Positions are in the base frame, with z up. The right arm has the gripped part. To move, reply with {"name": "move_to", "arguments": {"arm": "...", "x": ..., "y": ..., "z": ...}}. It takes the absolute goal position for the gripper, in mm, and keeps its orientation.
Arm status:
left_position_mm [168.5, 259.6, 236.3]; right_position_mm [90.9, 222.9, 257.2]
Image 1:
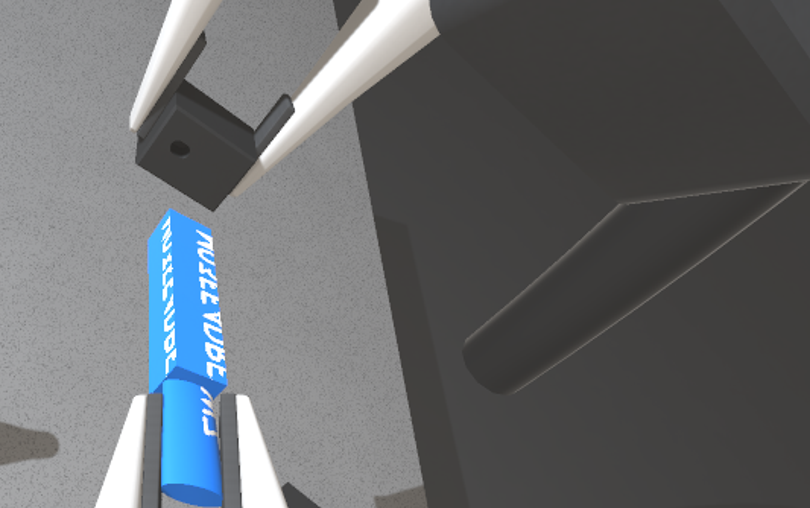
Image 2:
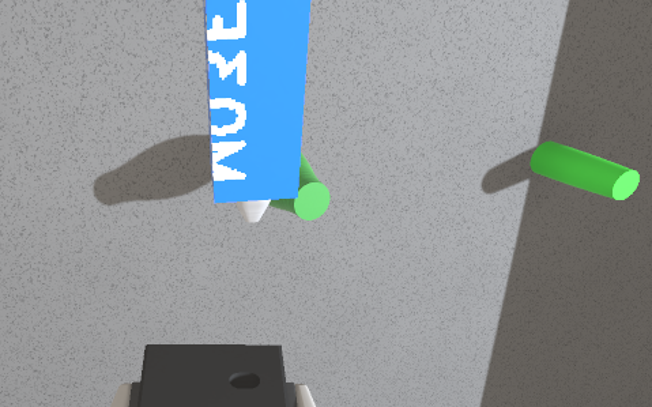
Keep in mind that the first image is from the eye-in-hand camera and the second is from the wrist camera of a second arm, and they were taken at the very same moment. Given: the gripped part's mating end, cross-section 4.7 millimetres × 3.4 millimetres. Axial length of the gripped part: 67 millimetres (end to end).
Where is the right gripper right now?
[90.9, 222.9, 257.2]
